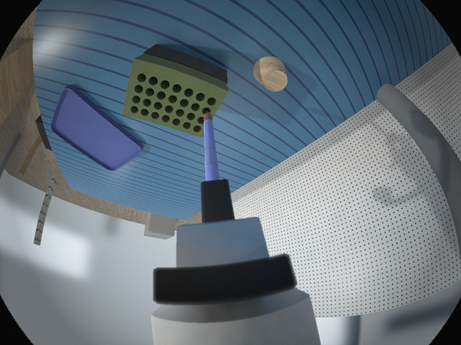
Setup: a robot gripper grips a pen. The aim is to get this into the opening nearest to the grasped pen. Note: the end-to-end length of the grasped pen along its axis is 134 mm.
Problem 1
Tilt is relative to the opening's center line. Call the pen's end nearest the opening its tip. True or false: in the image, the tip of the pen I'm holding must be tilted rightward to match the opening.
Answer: True

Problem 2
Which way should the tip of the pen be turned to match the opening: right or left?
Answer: Right

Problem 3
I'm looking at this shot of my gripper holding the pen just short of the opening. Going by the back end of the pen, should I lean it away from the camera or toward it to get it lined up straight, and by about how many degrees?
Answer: Away from the camera, 5°

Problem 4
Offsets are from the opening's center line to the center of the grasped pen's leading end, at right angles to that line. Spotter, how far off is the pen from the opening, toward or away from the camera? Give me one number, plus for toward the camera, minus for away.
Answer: +2.3 mm

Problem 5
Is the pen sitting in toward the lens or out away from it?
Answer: in
